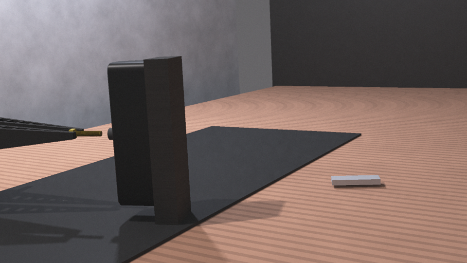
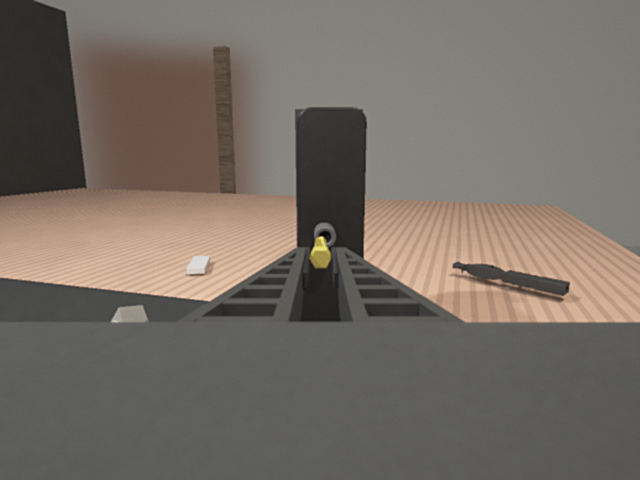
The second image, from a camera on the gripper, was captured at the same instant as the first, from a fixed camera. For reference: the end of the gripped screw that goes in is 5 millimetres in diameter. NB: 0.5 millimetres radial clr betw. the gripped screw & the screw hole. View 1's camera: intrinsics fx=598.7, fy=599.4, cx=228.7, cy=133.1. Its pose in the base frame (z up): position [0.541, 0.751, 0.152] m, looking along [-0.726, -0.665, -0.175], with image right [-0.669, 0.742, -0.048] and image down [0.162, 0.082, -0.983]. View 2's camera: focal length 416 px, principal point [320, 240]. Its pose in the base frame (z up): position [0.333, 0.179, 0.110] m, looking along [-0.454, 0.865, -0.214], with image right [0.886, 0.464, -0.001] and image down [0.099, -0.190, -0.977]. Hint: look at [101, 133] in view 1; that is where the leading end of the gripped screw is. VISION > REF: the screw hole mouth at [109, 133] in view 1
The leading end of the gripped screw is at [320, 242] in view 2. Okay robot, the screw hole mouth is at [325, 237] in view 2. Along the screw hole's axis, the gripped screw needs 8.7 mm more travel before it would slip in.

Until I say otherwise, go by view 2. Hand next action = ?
Move the gripped screw 2.4 mm right. Then guide it straight in.
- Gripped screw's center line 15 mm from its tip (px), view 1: [84, 133]
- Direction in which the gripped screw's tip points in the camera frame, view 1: [0.97, -0.01, -0.25]
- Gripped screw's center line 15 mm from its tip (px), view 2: [320, 250]
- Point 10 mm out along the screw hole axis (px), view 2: [326, 242]
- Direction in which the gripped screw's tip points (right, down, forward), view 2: [0.00, -0.22, 0.98]
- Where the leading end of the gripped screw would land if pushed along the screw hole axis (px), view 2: [320, 238]
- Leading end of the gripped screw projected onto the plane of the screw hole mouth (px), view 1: [110, 133]
